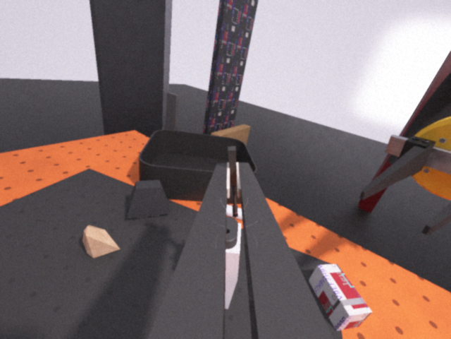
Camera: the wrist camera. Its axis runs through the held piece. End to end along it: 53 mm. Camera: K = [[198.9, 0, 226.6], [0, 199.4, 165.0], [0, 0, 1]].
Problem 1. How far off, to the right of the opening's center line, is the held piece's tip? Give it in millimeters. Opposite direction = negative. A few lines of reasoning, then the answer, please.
Leading end at (235, 215), opening at (226, 231)
Gap along the axis ≈ 14.4 mm
Pushed straight in, it lands at (234, 230)
Its miss has a component of 7.4 px right
Scale that way ≈ 1.3 px/mm
Offset = 7.4 / 1.3 = 5.7 mm
Answer: 5.7
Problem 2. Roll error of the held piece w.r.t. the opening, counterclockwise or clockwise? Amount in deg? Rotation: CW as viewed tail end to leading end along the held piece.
Unclear from this view: probably between 1 degree clockwise and 50 degrees counterclockwise. A closer look or another angle would help.
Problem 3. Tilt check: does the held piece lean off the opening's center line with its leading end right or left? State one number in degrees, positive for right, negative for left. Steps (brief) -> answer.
Leading end at (235, 215)
50 mm back along its center line: (232, 152)
If it were straight, that would be at (239, 152)
The difference has a component of 7.2 px left
At about 1.6 px/mm, that's 7.2 / 1.6 = 4.5 mm
Its tail end leans asin(4.5 / 50) = 5° that way, so its leading end points right
Answer: 5
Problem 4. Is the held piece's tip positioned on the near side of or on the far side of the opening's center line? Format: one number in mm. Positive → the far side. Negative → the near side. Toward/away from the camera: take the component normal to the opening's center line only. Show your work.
Leading end at (235, 215), opening at (226, 231)
Gap along the axis ≈ 14.4 mm
Pushed straight in, it lands at (234, 230)
Its miss has a component of 1.4 px to the far side
Scale that way ≈ 0.97 px/mm
Offset = 1.4 / 0.97 = 1.4 mm
Answer: 1.4
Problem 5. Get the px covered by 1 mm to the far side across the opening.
1.0
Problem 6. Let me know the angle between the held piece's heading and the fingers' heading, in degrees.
89 degrees
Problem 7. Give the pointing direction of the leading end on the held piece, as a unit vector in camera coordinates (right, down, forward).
[0.06, 0.90, 0.44]
